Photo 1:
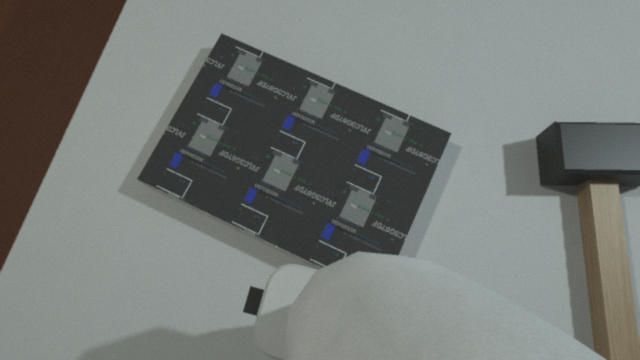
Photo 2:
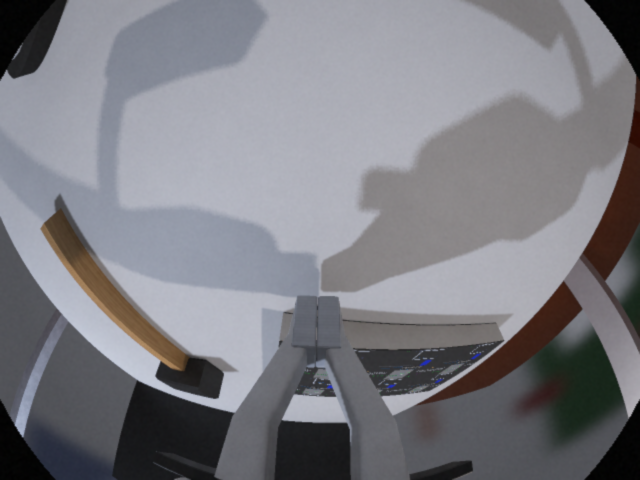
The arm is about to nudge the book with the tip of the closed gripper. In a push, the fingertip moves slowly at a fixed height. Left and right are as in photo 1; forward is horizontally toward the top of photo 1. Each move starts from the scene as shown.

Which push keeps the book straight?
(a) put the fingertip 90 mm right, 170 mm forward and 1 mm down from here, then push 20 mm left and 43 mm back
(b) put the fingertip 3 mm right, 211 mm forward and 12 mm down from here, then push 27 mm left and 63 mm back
(b)
